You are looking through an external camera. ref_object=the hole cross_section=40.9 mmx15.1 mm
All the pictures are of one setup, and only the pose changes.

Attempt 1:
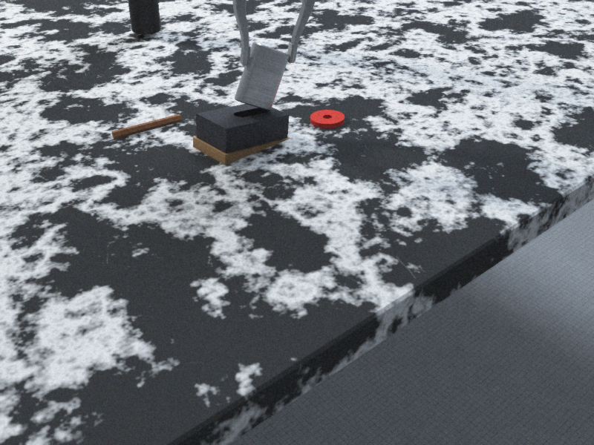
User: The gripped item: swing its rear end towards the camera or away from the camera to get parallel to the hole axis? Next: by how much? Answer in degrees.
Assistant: towards, 13 degrees
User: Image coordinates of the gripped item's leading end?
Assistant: (252,105)
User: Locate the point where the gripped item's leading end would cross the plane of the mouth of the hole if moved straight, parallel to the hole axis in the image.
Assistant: (252,112)

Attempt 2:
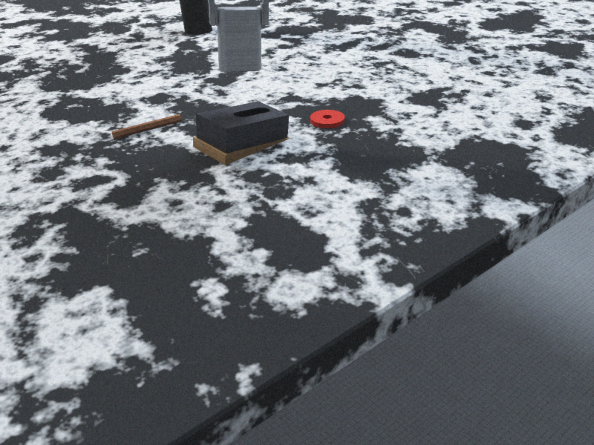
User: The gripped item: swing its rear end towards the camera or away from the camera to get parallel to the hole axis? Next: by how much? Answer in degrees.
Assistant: towards, 4 degrees
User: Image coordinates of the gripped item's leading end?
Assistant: (240,70)
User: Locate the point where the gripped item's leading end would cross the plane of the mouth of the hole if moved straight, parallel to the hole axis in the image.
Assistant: (239,110)

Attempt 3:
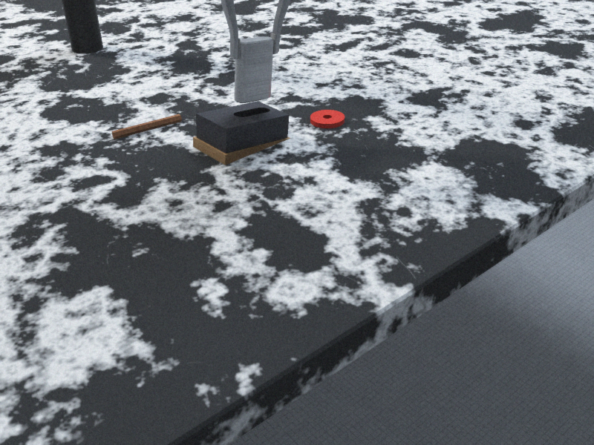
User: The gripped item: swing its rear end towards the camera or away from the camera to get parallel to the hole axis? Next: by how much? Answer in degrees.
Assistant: 0 degrees
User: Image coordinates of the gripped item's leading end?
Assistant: (252,99)
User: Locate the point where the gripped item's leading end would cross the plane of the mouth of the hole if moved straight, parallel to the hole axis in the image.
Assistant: (252,112)

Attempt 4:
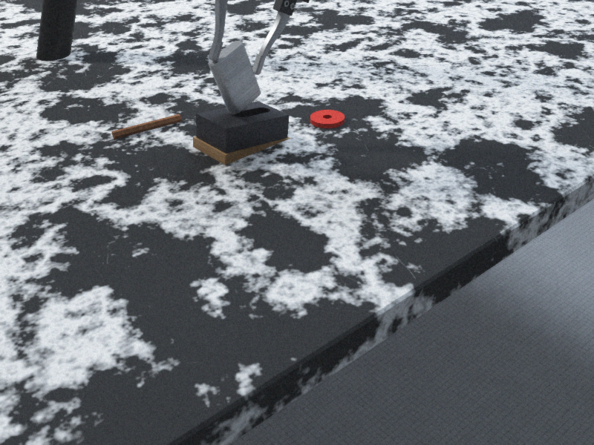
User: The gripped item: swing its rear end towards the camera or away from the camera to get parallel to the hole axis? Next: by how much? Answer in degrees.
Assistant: away, 16 degrees
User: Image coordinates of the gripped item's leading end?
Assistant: (245,102)
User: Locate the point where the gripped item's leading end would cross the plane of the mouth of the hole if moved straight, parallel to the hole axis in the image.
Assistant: (244,111)

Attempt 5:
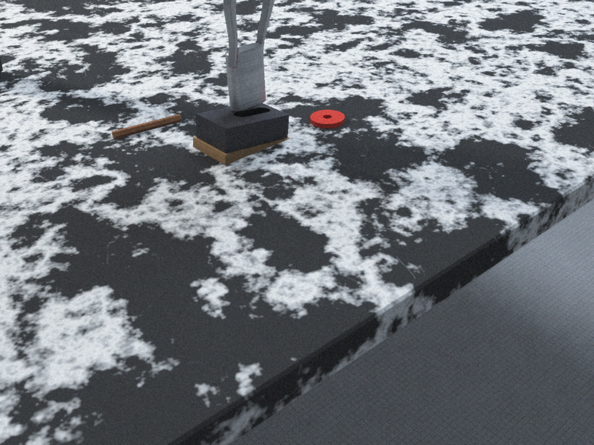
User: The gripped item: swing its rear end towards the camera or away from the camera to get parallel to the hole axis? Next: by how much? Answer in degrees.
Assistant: away, 6 degrees
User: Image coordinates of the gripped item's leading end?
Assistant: (248,105)
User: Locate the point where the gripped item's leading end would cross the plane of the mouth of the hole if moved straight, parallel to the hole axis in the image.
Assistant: (248,110)

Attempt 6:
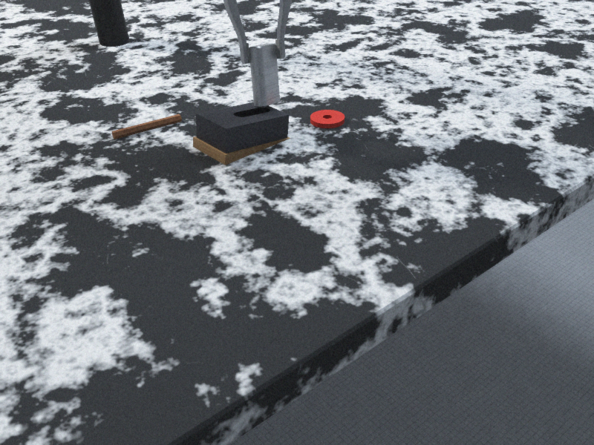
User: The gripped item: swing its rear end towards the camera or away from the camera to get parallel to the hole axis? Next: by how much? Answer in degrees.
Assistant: towards, 9 degrees
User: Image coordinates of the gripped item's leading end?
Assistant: (267,104)
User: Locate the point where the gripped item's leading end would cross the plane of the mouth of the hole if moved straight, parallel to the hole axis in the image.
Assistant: (267,108)

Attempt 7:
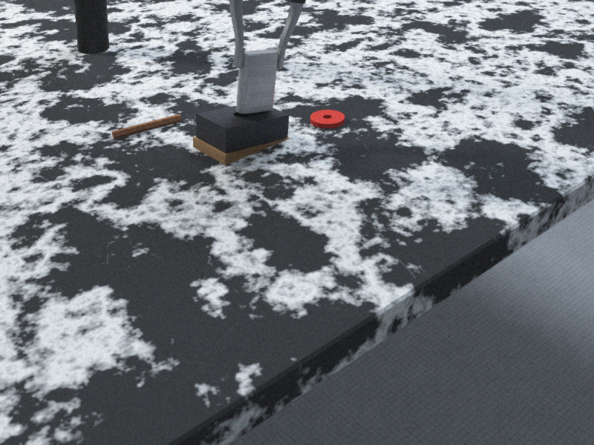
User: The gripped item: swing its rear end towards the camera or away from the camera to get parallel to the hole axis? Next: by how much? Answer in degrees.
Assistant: towards, 1 degree
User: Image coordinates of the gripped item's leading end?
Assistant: (254,110)
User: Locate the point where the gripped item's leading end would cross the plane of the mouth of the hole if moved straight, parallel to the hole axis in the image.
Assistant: (254,113)
